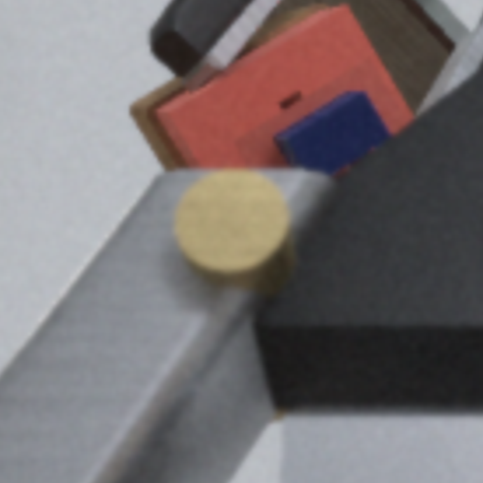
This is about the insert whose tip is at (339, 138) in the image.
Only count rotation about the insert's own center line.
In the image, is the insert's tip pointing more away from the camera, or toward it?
Toward

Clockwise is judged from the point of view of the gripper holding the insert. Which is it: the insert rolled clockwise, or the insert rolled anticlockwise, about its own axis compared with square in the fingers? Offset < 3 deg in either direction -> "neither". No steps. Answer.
Anticlockwise
